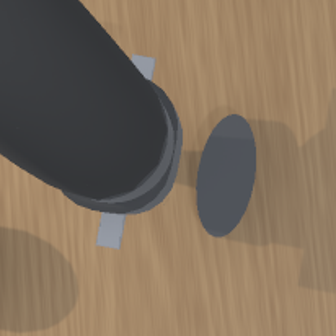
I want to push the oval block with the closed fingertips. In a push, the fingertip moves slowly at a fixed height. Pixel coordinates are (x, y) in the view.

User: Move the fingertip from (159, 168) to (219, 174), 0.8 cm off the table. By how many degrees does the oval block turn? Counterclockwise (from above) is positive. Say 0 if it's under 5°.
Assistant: 0
